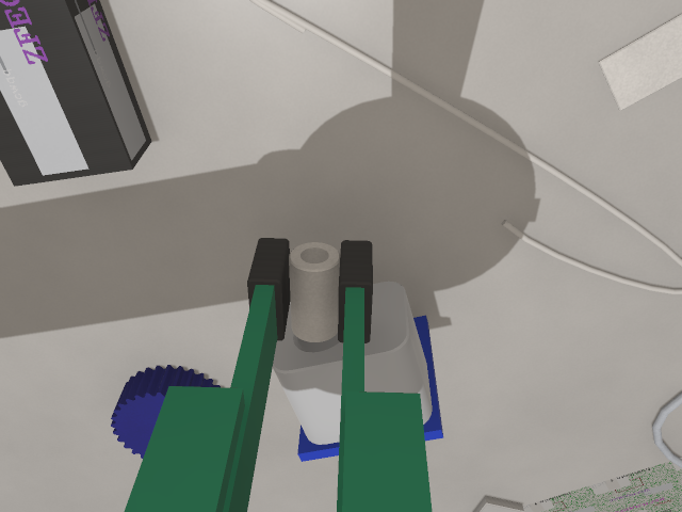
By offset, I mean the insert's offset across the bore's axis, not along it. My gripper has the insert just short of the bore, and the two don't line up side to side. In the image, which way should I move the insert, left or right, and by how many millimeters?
Right, 1 mm
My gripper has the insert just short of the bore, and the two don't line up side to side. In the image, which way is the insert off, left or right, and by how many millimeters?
Left, 1 mm
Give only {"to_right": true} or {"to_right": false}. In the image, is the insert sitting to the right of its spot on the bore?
{"to_right": false}
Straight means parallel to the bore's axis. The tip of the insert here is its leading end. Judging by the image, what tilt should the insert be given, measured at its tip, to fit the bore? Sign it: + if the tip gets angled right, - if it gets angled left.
16°
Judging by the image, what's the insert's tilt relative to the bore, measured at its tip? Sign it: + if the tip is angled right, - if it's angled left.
-16°
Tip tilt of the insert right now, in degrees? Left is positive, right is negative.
+16°
